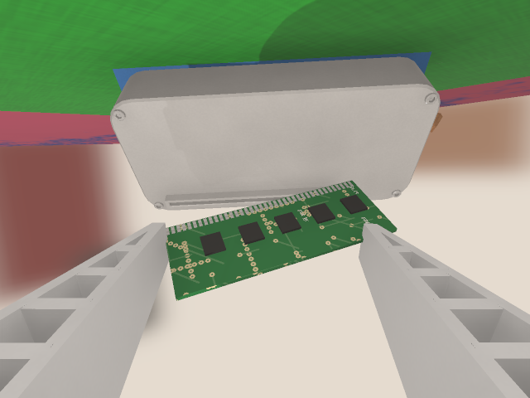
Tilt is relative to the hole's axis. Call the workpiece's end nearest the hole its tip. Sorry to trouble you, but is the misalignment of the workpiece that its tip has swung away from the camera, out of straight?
Yes
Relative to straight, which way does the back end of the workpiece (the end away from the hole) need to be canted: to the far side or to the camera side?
Far side
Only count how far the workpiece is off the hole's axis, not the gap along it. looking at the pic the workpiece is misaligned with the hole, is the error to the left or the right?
to the right
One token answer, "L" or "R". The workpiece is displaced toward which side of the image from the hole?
R
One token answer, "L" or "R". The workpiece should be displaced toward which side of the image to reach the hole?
L
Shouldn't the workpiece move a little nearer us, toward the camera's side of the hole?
No
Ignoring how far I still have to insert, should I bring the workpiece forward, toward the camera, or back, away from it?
I should bring it back.
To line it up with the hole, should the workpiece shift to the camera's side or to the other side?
the other side
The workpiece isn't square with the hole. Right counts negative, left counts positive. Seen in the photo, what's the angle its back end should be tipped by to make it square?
19°
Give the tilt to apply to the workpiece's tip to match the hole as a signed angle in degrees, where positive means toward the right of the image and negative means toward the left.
+19°
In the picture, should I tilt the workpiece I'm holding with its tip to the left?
No
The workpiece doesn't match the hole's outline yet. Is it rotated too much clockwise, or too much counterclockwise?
It's rotated too much clockwise.
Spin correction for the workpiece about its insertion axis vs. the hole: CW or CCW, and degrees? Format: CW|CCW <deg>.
CCW 3
